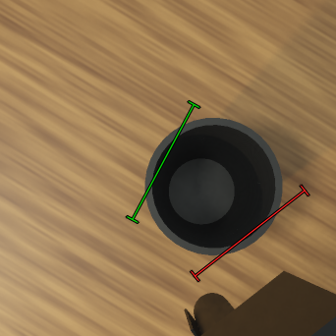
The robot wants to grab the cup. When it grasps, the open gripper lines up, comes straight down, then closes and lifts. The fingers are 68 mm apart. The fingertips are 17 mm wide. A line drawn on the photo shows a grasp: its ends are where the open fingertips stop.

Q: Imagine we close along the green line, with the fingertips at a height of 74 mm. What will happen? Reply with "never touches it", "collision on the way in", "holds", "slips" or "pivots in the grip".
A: slips
